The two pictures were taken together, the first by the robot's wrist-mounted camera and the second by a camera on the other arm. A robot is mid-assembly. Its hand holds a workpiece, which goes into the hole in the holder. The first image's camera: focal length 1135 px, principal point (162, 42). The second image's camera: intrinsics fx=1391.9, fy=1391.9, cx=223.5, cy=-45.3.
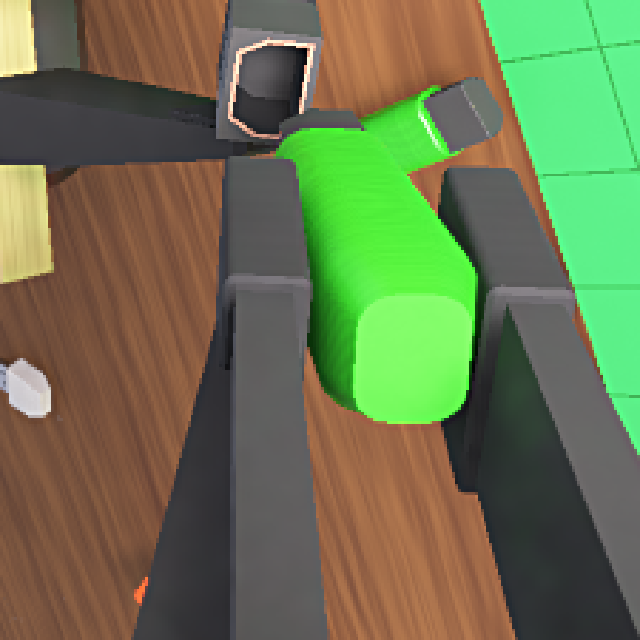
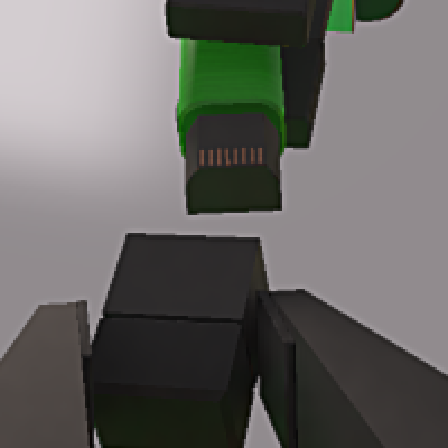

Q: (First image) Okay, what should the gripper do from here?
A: Tilt the workpiece's tail end 6° to the left and 10° away from the viewer, pivoting on its tip. Turn it 5° clockwise, as seen from its tail end. Shift the workpiece 4.8 mm to the left and 1.6 mm toward the viewer. Then guide it straight in.
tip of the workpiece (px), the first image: (312, 161)
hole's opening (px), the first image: (269, 89)
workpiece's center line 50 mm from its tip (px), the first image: (399, 334)
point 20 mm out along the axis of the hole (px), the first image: (274, 153)
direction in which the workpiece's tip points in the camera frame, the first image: [-0.03, -0.21, 0.98]
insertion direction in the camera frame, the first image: [0.05, -0.39, 0.92]
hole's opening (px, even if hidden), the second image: (200, 269)
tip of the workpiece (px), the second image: (233, 190)
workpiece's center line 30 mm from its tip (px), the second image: (230, 72)
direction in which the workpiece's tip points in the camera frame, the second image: [0.01, 0.52, -0.85]
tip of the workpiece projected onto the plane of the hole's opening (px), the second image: (207, 294)
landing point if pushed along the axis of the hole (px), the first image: (302, 95)
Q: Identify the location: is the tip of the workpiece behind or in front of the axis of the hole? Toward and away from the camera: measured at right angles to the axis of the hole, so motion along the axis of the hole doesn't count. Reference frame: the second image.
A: behind
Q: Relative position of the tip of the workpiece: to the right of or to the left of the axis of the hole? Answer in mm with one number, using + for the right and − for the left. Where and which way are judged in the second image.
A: 1.8
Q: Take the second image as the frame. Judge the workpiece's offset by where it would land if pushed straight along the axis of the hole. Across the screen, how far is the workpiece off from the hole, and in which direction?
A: 1.8 mm to the right
